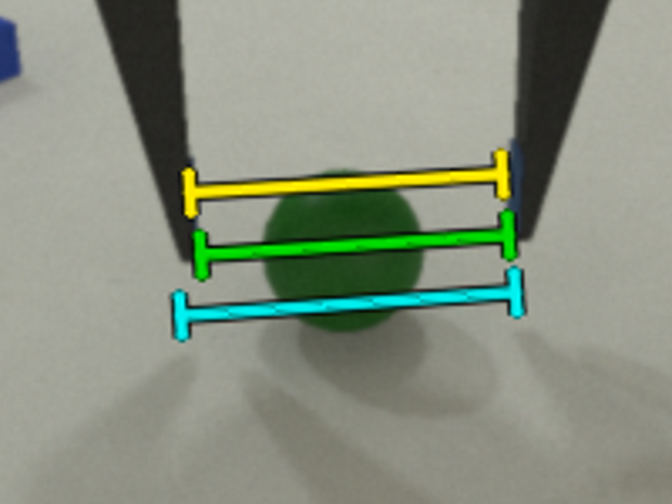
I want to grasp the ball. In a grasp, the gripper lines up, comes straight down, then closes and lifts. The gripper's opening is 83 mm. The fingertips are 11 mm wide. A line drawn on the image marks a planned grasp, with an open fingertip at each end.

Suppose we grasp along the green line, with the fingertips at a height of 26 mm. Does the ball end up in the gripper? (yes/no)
yes
